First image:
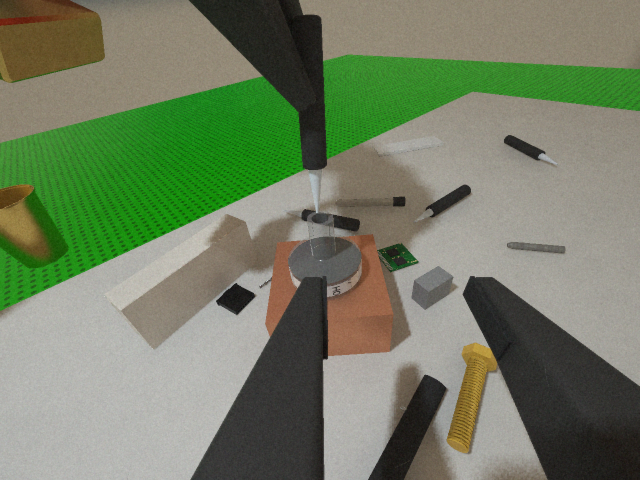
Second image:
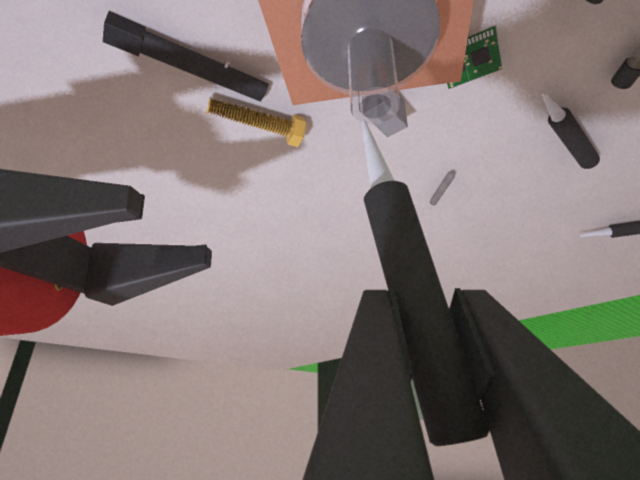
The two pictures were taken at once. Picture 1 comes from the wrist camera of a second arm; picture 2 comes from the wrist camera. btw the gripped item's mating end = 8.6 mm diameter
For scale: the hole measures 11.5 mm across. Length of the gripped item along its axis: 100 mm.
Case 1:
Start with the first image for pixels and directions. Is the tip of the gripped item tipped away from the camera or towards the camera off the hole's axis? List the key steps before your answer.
Tip at [317, 212]
50 mm back along its center line: [312, 129]
If it were straight, that would be at [307, 134]
The difference has a component of 5.5 px away from the camera
At about 0.64 px/mm, that's 5.5 / 0.64 = 8.6 mm
Its rear end leans asin(8.6 / 50) = 10° that way, so its tip points towards the camera
Answer: Towards
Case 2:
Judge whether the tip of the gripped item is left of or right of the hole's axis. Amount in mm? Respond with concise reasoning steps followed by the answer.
Tip at [317, 212], hole at [319, 218]
Gap along the axis ≈ 7.5 mm
Pushed straight in, it lands at [318, 222]
Its miss has a component of 1.7 px left
Scale that way ≈ 1.52 px/mm
Offset = 1.7 / 1.52 = 1.1 mm
Answer: 1.1 mm left
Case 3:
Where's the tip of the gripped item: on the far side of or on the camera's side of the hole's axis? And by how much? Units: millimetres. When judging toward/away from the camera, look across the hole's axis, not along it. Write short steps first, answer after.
The first image: tip at [317, 212], hole at [319, 218]
The second image: tip at [363, 122], hole at [375, 106]
Let g be the gap along the axis, d the offset away from the first image's camera, and s the offset to the right in the first image
s ≈ -1.1 mm
In the first image it looks 3.7 mm out along the axis: 0.82 g + 0.57 d = 3.7
In the second image it looks -4.3 mm across the axis (right is positive): 1.0 d + 0.05 s = -4.3
Solving: g = 7.5 mm, d = -4.2 mm
Answer: 4.2 mm to the camera's side
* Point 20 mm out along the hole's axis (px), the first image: [316, 191]
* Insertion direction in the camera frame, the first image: [0.10, 0.77, 0.63]
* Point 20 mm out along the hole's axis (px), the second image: [378, 150]
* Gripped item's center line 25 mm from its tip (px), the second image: [381, 181]
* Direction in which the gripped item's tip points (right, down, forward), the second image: [-0.18, -0.88, 0.43]
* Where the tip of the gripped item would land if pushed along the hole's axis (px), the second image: [362, 106]
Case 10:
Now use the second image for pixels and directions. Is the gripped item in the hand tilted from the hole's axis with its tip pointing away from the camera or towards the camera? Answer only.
Towards
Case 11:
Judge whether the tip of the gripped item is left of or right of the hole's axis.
Left
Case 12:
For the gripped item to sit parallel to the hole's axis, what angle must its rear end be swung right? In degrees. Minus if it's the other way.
-10
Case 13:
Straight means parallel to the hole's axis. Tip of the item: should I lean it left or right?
Right.
